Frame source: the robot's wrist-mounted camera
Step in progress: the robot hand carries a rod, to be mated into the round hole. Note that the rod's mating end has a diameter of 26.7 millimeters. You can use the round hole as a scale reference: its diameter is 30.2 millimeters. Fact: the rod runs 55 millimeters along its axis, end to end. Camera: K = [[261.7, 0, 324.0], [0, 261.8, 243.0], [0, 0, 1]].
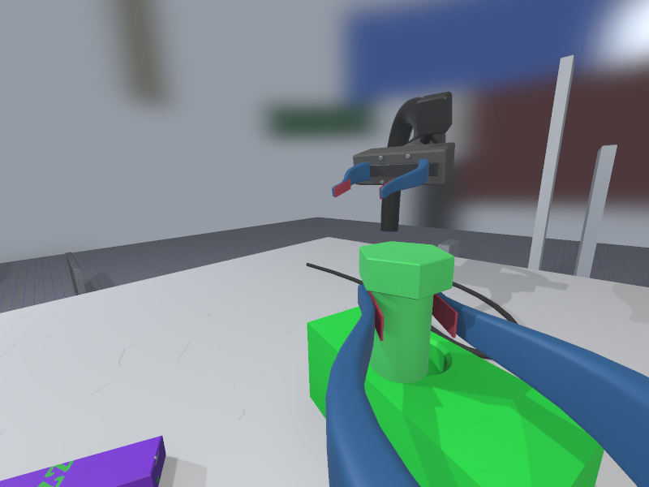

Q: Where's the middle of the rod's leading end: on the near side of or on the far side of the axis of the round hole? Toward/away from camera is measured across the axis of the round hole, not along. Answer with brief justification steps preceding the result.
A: Tip at (397, 362), round hole at (414, 351)
Gap along the axis ≈ 0.1 mm
Pushed straight in, it lands at (397, 362)
Its miss has a component of 14.0 px to the near side
Scale that way ≈ 1.25 px/mm
Offset = 14.0 / 1.25 = 11.2 mm
=> Near side

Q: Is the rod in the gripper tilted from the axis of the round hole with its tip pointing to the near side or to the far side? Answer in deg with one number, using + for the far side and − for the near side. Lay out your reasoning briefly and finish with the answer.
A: If it were straight, the rod would be seen about 54° from end-on
It's seen about 54° from end-on
Its upper end leans 54 - 54 = 0°
=> 0
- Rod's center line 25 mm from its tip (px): (400, 314)
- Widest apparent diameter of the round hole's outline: 64 px
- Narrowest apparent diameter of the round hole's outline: 35 px
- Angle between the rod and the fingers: 90°
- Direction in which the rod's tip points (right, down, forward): [0.02, 0.98, 0.22]
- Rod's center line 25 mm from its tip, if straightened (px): (400, 314)
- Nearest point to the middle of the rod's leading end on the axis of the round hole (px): (414, 351)
